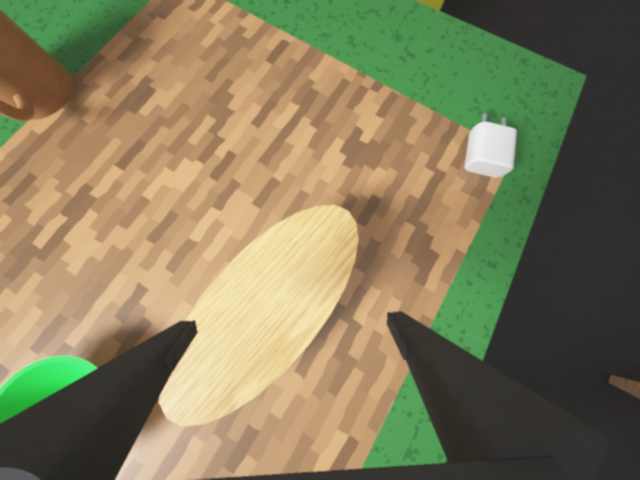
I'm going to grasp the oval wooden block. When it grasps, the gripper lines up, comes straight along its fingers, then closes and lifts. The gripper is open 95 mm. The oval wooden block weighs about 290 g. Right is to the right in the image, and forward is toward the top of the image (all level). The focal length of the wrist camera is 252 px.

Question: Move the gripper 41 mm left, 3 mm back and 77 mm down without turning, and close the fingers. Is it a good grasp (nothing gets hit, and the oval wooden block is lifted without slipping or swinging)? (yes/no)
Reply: no
